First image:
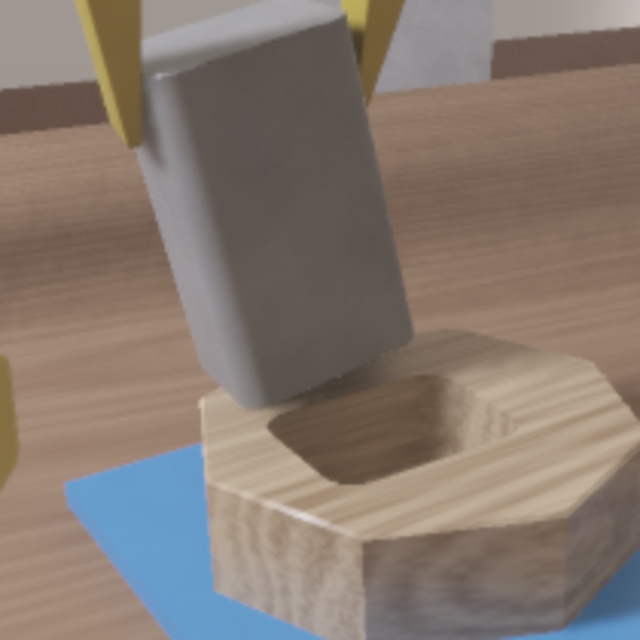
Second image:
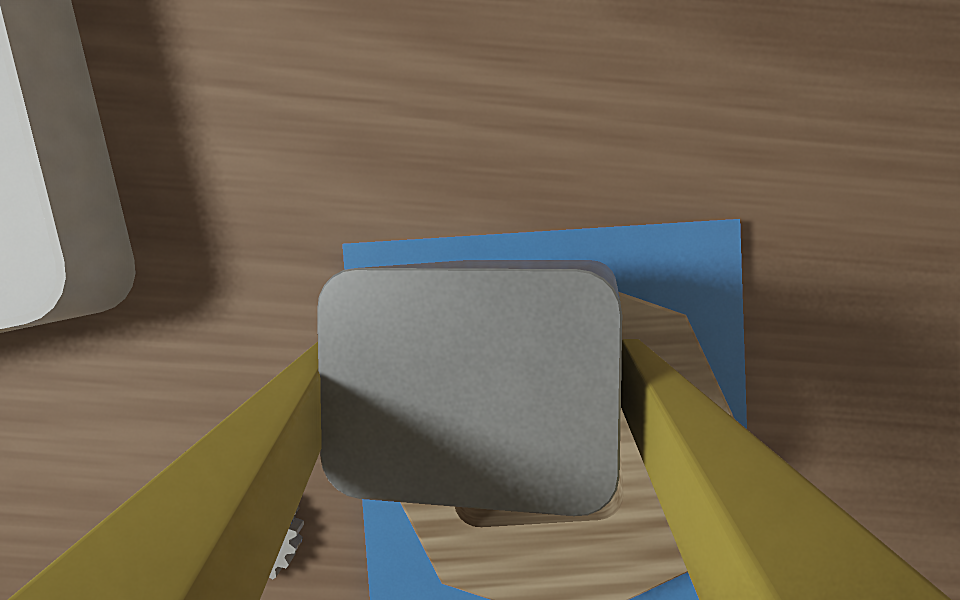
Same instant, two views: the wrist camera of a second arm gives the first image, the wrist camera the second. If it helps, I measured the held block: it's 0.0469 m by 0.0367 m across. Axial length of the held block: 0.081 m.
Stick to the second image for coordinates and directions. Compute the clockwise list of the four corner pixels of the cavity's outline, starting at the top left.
[446, 397], [618, 386], [624, 518], [455, 528]
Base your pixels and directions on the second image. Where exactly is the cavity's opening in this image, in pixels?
[536, 458]
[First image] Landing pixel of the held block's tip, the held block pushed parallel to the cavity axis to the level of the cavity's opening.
[307, 367]
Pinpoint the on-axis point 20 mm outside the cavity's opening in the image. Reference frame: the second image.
[543, 483]
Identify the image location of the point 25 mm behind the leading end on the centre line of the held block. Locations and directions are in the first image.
[283, 259]
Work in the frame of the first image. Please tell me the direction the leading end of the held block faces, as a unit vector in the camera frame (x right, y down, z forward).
[0.19, 0.88, 0.43]
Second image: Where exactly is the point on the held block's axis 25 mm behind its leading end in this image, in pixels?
[515, 339]
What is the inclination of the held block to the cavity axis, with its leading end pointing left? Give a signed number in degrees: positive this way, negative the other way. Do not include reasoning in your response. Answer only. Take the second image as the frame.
-11
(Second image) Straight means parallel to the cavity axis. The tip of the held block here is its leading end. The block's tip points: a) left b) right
b
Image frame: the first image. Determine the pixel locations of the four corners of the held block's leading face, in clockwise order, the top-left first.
[193, 360], [355, 291], [425, 338], [250, 417]
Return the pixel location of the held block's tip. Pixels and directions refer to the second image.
[528, 327]
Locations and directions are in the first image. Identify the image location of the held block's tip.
[307, 349]
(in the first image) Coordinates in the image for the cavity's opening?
[392, 424]
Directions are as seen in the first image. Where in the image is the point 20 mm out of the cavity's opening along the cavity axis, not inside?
[390, 342]
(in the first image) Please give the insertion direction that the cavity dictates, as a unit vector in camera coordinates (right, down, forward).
[0.02, 0.94, 0.34]
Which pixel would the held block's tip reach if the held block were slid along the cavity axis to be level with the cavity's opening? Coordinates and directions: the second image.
[527, 325]
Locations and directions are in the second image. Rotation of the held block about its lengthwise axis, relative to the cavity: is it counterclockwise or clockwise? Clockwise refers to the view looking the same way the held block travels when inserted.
clockwise
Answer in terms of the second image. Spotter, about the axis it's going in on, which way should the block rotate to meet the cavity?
Counterclockwise
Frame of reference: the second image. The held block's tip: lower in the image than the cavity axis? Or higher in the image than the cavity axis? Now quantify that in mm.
38.2 mm higher
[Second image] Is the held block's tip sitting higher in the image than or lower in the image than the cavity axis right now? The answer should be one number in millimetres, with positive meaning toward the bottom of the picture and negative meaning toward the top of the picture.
-38.2
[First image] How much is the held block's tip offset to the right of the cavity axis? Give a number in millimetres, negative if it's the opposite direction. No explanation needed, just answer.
-19.4
